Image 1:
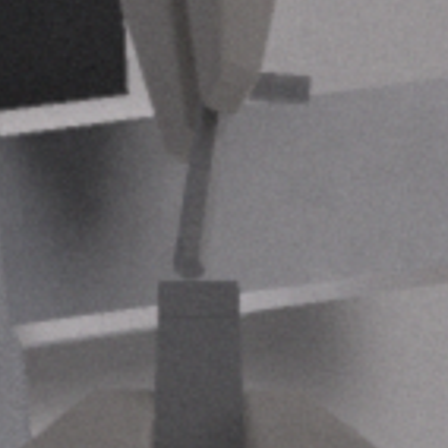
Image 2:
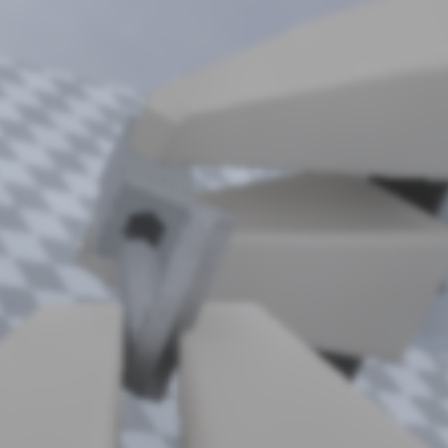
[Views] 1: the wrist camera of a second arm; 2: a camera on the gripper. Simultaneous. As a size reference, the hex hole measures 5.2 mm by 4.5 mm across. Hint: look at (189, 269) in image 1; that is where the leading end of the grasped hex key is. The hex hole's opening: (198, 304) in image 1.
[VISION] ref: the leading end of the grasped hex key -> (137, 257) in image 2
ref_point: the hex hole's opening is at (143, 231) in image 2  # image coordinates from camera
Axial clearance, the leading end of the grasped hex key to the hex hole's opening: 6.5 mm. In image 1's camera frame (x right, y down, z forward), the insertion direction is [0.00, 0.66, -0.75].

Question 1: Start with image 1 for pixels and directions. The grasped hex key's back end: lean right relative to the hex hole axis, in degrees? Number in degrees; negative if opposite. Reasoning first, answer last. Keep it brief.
Leading end at (189, 269)
30 mm back along its center line: (209, 129)
If it were straight, that would be at (190, 127)
The difference has a component of 18.8 px right
At about 6.69 px/mm, that's 18.8 / 6.69 = 2.8 mm
Its back end leans asin(2.8 / 30) = 5° that way, so its leading end points left
Answer: 5
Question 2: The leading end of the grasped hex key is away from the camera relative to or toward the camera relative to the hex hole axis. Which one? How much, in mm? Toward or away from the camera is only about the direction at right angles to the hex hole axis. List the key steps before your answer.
Image 1: leading end at (189, 269), hex hole at (198, 304)
Image 2: leading end at (137, 257), hex hole at (143, 231)
Let g be the gap along the axis, d the offset away from image 1's camera, and s the offset to the right in image 1
s ≈ -1.2 mm
In image 1 it looks 4.6 mm out along the axis: 0.73 g - 0.69 d = 4.6
In image 2 it looks -0.7 mm across the axis (right is positive): -0.92 d + 0.39 s = -0.7
Solving: g = 6.5 mm, d = 0.3 mm
Answer: 0.3 mm away
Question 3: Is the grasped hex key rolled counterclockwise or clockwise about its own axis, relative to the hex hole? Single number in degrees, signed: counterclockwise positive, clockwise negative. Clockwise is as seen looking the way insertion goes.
2
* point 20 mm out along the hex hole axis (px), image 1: (198, 200)
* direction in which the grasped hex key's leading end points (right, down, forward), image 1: [-0.09, 0.66, -0.75]
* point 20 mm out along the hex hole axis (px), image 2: (142, 288)
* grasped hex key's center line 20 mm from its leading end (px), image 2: (142, 302)
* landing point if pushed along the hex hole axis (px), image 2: (137, 239)
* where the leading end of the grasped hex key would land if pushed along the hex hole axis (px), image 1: (189, 305)
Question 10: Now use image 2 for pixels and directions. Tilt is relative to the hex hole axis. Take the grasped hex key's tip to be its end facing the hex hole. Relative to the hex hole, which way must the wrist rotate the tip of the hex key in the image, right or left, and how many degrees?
Right, 2 degrees
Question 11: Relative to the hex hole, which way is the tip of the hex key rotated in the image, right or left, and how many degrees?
Left, 2 degrees
